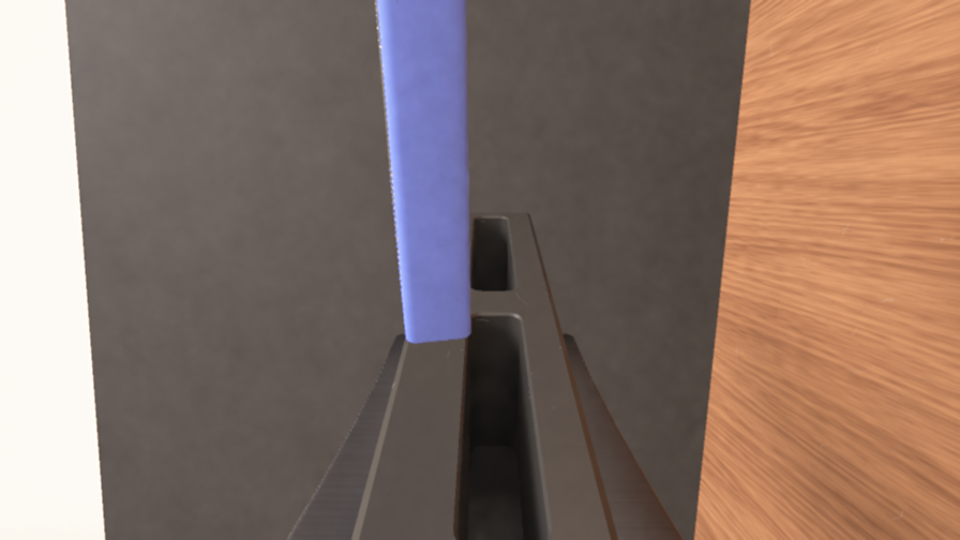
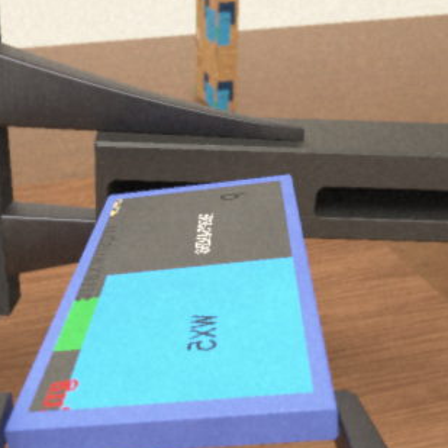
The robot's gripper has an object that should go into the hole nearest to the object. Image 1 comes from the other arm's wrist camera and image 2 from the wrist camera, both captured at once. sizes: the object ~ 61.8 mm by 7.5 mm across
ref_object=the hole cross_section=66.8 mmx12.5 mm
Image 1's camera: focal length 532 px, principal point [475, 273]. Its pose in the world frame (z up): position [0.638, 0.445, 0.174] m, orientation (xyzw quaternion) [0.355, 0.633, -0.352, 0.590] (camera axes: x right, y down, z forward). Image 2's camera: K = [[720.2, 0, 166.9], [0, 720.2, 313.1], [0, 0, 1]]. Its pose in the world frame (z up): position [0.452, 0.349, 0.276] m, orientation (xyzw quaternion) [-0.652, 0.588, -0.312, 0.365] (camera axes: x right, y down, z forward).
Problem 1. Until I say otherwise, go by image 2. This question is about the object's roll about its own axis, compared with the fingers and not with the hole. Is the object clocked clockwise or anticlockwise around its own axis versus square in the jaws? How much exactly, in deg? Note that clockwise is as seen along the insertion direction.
Anticlockwise, 8°
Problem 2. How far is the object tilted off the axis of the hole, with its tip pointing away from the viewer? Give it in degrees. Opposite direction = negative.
1
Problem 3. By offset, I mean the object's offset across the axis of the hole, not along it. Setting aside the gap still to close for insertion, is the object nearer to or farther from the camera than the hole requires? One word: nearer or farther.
nearer
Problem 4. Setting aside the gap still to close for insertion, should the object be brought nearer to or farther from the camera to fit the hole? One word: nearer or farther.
farther
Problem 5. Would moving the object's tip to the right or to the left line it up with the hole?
Left
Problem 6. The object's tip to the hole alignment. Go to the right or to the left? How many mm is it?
Left, 2 mm
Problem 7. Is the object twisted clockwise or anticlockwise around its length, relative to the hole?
Anticlockwise
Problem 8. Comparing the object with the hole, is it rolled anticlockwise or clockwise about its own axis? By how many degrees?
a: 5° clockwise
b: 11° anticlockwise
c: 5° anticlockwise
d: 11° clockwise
b
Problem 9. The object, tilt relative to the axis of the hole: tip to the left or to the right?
Right
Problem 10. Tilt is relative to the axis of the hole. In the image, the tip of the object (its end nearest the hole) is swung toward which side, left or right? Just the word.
right
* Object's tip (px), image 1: [418, 233]
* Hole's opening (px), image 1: [497, 395]
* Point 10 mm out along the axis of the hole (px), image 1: [498, 349]
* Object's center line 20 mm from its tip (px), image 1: [410, 108]
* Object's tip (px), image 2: [199, 195]
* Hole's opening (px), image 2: [195, 198]
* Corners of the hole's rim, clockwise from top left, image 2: [108, 180], [283, 185], [279, 216], [108, 211]
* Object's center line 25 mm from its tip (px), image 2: [195, 223]
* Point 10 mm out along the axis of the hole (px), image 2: [195, 208]
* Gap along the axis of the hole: 32 mm
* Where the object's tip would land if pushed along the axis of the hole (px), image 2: [195, 165]
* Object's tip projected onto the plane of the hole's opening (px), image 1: [427, 396]
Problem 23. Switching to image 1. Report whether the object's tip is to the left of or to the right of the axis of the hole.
Left
